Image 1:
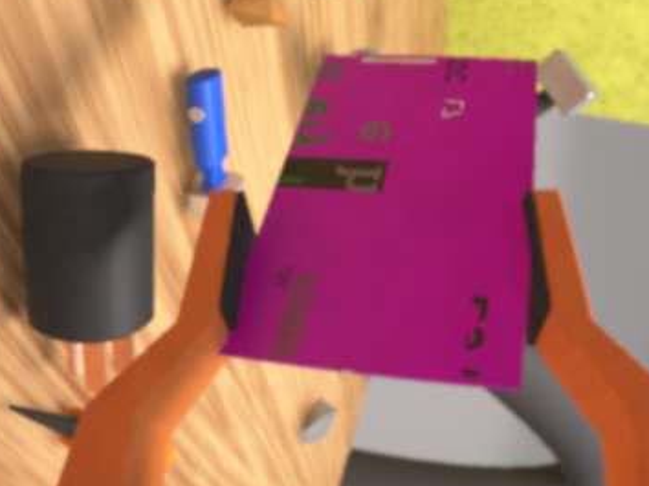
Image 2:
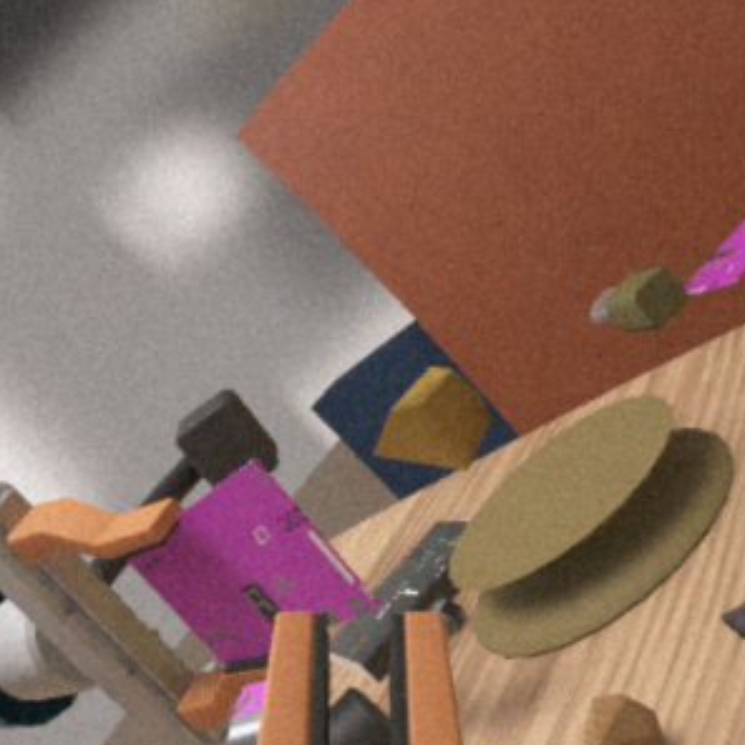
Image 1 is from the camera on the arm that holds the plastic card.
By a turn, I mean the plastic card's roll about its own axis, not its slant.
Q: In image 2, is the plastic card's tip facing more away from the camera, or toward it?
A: toward
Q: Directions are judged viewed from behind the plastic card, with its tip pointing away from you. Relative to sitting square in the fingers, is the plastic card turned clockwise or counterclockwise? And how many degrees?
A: counterclockwise, 7 degrees
